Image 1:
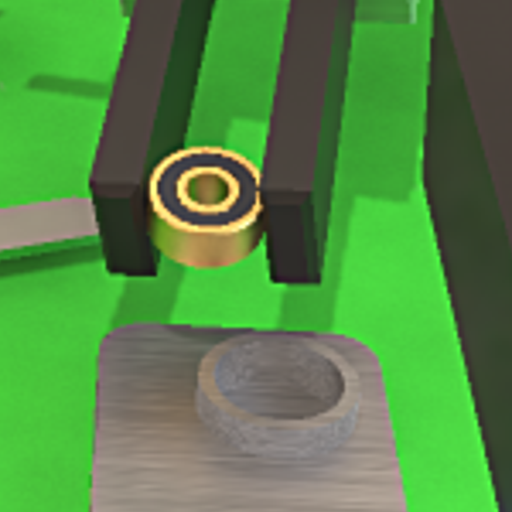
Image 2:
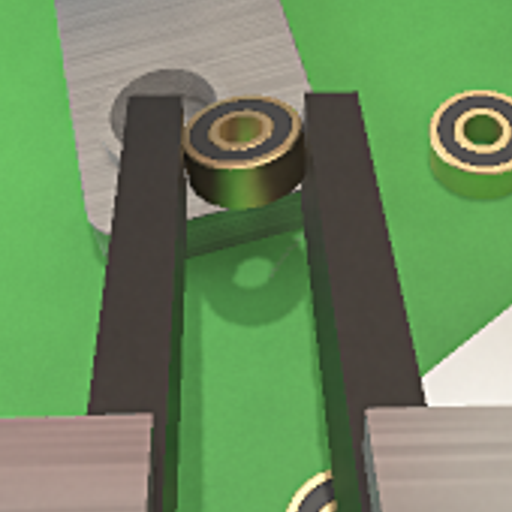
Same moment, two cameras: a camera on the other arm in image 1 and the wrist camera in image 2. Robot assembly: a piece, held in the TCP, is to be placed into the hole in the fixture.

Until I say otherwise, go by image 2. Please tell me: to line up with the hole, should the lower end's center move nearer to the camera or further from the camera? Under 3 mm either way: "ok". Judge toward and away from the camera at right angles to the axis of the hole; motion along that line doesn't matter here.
further
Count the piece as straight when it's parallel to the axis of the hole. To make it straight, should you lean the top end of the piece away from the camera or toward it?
toward
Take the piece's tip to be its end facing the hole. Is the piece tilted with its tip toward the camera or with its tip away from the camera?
It's tilted 17° with its tip toward the camera.
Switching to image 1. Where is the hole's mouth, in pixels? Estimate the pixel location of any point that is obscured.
(279, 379)
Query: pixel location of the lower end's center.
(205, 223)
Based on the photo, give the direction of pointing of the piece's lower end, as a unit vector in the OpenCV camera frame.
[-0.02, 0.79, 0.61]
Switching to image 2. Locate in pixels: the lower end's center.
(247, 169)
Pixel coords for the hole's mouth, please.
(163, 110)
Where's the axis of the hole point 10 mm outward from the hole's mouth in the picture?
(153, 75)
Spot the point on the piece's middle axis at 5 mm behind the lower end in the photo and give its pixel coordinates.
(243, 144)
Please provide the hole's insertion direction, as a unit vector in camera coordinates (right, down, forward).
[0.13, 0.66, 0.74]
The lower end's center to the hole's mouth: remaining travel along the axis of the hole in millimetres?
11.4 mm
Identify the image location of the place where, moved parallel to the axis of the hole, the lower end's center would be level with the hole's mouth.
(256, 208)
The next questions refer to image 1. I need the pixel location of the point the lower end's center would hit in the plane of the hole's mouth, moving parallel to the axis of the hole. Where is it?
(200, 282)
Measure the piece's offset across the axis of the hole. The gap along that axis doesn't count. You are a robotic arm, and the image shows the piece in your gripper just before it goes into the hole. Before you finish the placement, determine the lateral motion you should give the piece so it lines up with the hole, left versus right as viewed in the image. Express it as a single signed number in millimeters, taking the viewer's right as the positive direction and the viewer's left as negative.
+13.9 mm
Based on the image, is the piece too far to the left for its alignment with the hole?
Yes
